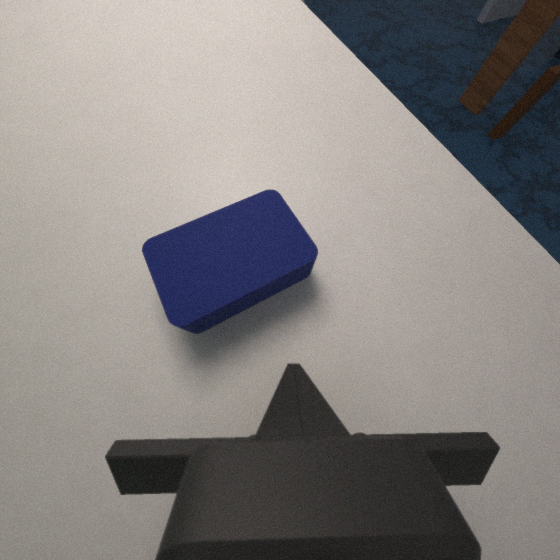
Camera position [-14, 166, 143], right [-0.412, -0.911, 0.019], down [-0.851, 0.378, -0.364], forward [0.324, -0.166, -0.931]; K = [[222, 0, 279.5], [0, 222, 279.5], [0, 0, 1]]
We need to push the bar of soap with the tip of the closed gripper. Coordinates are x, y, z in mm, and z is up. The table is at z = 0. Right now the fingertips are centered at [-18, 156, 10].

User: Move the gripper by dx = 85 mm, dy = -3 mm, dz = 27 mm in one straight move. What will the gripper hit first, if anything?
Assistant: The bar of soap

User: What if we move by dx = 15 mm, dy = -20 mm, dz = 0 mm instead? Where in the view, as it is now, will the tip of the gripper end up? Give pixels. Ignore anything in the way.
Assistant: [312, 327]
